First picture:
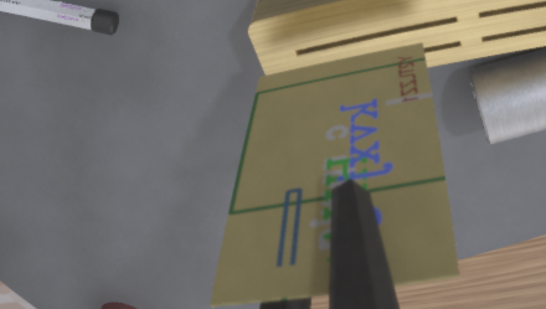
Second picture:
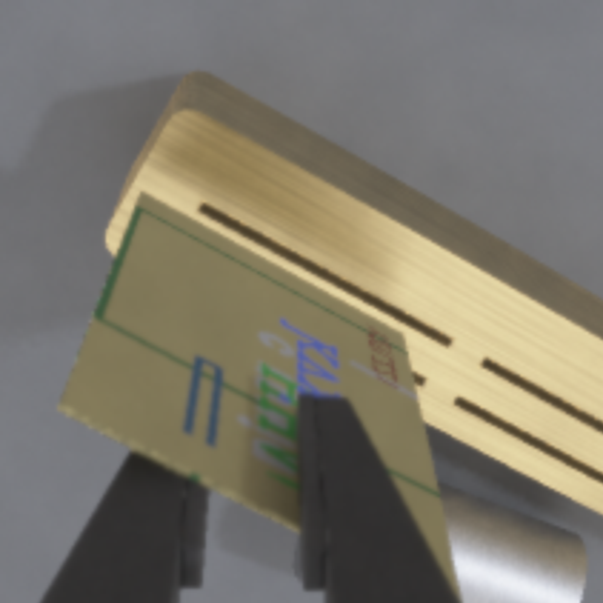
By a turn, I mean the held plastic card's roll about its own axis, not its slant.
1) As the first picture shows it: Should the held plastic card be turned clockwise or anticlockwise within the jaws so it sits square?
anticlockwise
